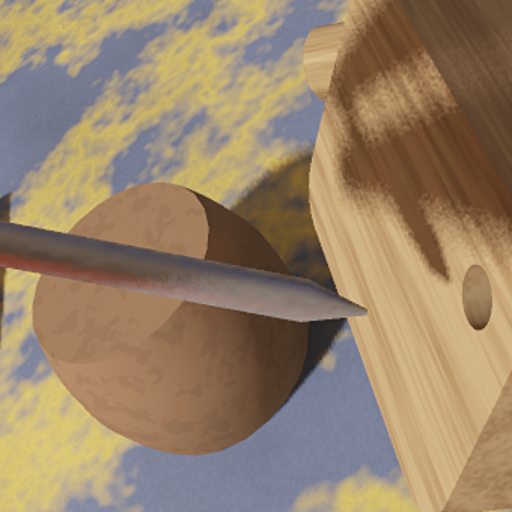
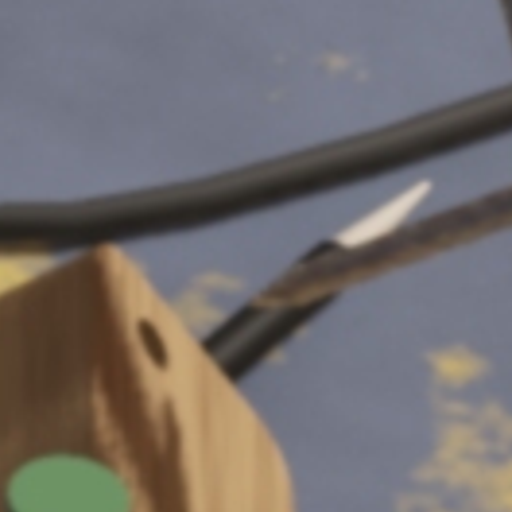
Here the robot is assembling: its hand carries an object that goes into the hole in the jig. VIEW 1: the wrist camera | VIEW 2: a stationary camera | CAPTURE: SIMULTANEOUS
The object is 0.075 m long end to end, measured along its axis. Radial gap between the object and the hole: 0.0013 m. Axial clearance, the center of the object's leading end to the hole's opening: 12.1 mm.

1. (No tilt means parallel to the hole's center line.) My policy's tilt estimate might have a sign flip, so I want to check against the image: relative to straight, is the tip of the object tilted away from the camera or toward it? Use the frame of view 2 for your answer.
The tip is tilted away from the camera.
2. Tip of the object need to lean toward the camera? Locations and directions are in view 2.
Yes
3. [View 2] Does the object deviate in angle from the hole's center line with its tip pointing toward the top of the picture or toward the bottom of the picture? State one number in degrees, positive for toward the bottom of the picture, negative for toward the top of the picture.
-3.9
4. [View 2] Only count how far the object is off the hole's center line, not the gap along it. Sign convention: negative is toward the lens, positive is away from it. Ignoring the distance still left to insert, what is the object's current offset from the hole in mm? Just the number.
1.0
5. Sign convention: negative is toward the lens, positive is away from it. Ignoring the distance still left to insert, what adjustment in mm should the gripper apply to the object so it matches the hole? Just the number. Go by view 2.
-1.0
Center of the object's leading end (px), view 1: [366, 312]
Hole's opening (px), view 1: [476, 297]
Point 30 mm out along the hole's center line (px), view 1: [191, 310]
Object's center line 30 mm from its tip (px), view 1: [68, 256]
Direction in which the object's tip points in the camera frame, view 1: [0.97, 0.19, 0.14]
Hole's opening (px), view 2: [153, 344]
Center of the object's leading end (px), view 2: [249, 303]
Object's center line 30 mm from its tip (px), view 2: [471, 221]
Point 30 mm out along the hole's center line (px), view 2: [386, 236]
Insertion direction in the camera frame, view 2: [-0.77, 0.39, 0.51]
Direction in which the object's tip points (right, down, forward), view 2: [-0.66, 0.27, 0.70]
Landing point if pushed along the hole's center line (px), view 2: [157, 346]
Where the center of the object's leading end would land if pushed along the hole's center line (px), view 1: [476, 307]
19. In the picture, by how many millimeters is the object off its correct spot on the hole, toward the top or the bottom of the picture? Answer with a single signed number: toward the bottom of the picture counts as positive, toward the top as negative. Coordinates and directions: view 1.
+1.0 mm
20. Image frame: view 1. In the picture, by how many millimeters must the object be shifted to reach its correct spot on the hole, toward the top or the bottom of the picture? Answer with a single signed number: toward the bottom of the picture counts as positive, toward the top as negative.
-1.0 mm
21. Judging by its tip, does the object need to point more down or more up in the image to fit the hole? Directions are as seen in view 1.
up
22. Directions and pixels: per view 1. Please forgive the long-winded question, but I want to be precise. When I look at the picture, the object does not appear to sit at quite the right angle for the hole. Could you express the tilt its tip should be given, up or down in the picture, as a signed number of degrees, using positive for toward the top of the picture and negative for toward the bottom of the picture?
+12.9°
